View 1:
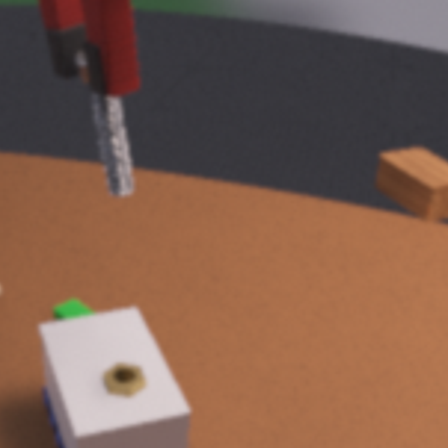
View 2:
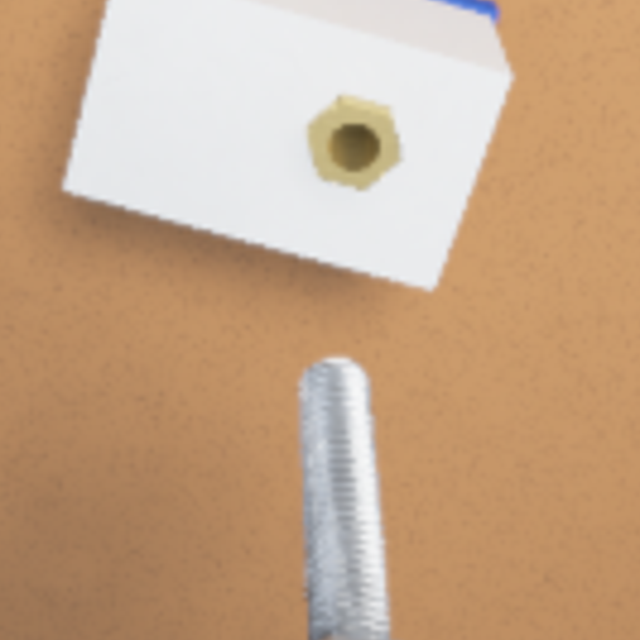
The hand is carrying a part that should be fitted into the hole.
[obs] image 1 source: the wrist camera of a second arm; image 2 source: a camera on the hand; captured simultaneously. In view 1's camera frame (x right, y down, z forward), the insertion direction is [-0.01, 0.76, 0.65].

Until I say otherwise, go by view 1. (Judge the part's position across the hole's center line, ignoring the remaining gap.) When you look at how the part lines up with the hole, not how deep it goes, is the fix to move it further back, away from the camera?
No
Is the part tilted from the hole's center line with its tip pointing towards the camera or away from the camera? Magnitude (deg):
Away, 8°
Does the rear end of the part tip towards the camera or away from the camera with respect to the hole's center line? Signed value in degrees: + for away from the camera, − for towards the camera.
-8
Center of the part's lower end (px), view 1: (121, 190)
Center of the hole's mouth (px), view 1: (124, 375)
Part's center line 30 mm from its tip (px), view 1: (107, 107)
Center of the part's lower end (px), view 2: (334, 381)
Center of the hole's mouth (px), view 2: (354, 147)
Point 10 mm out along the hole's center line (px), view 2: (354, 170)
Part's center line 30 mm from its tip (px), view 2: (345, 583)
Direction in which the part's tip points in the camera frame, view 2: [-0.06, -0.51, 0.86]
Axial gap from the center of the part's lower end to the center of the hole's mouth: 75.8 mm
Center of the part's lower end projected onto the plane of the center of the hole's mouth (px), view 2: (338, 139)
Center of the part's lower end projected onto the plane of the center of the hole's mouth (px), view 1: (123, 370)
